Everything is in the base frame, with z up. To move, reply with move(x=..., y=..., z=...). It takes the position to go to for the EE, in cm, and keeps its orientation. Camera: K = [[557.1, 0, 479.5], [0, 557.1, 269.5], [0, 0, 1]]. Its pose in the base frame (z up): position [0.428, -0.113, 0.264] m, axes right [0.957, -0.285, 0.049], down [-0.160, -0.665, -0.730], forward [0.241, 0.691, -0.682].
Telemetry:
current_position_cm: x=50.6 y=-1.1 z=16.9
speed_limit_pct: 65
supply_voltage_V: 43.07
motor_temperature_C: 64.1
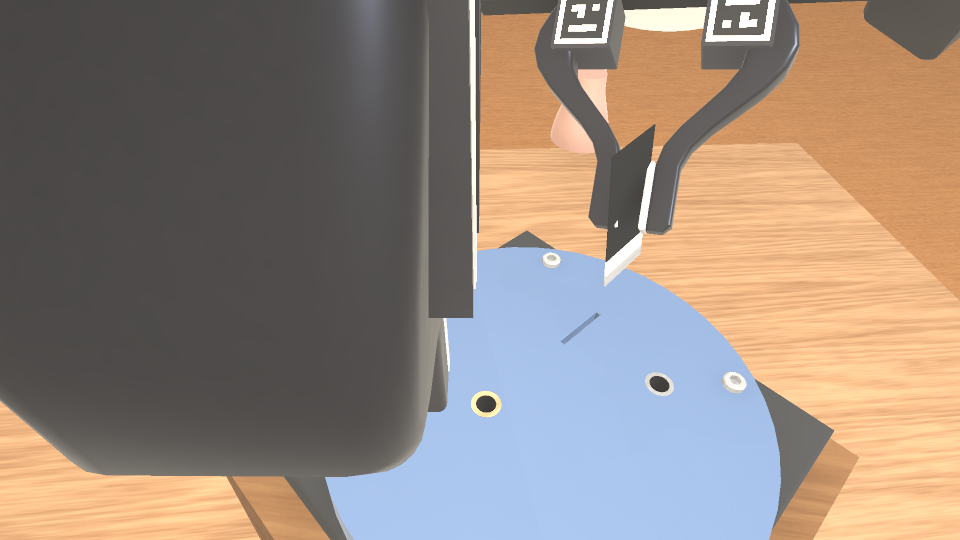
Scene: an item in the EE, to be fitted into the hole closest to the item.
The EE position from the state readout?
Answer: x=50.6 y=-1.1 z=16.9
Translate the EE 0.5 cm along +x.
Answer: move(x=51.1, y=-1.1, z=16.9)
